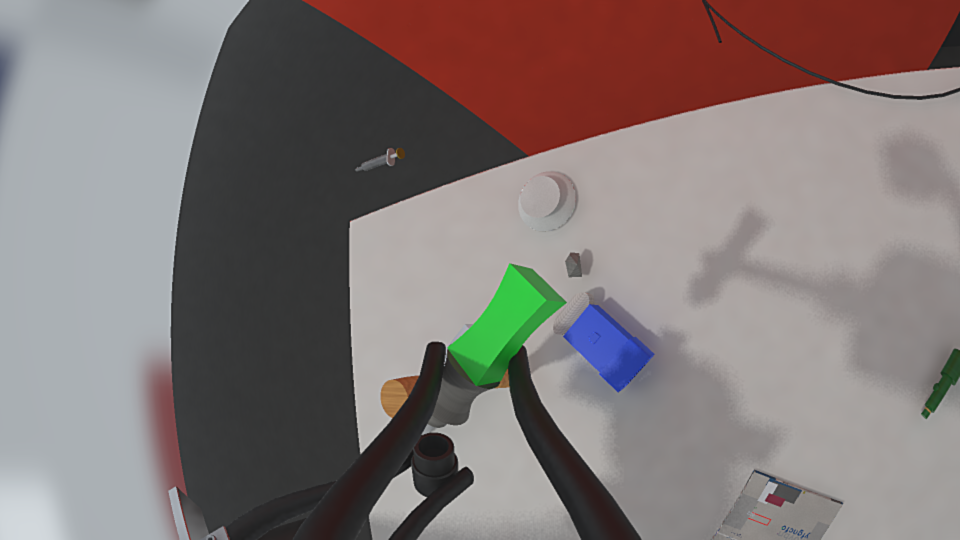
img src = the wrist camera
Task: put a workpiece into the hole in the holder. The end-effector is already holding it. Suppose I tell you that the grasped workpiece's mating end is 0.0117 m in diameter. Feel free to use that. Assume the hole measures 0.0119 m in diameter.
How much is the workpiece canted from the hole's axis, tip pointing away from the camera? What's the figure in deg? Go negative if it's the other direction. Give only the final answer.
5

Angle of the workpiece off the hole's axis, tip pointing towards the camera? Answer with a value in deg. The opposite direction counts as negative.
-5

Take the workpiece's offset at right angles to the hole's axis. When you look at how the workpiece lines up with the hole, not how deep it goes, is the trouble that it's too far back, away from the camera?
No

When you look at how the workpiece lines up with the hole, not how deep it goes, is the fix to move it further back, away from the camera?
Yes

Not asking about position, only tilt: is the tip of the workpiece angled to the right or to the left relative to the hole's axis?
Left

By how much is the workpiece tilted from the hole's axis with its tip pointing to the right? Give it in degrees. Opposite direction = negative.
-31

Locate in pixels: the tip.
[432, 415]

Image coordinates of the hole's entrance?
[433, 445]

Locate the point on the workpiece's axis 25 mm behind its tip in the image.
[470, 369]

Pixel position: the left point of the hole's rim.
[418, 446]

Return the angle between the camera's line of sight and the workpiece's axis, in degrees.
51

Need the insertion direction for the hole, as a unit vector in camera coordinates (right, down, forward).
[-0.03, 0.93, 0.36]

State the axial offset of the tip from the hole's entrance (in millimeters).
19.6

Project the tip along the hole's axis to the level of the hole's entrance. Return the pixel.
[434, 451]

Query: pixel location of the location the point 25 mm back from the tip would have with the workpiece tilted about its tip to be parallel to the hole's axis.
[430, 358]
